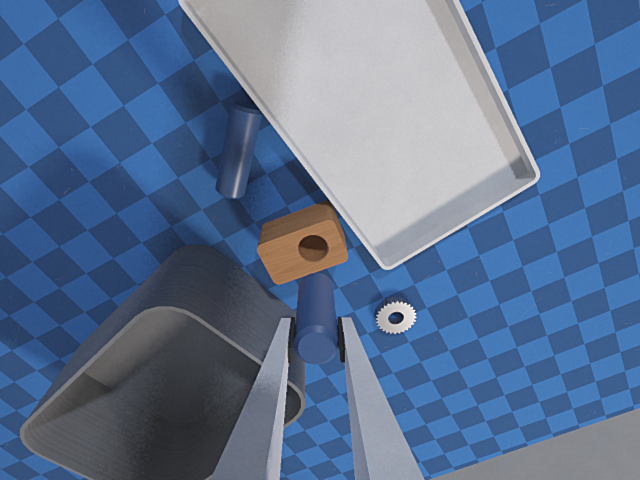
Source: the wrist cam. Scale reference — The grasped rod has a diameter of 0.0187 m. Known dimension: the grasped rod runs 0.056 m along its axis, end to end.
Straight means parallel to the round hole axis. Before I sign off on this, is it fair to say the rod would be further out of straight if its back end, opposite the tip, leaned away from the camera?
No
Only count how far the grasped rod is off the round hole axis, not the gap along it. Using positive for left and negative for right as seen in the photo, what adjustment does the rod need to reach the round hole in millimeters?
+1.0 mm
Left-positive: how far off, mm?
-1.0 mm
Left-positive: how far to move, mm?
1.0 mm
